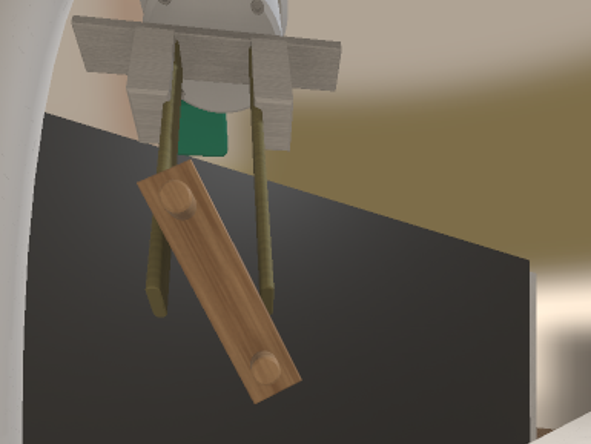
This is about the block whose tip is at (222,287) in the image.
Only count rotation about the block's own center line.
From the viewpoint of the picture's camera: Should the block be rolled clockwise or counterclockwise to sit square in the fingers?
clockwise
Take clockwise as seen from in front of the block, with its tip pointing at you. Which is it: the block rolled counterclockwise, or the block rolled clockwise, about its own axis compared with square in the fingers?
counterclockwise
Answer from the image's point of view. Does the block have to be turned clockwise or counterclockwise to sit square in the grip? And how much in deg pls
clockwise, 25°
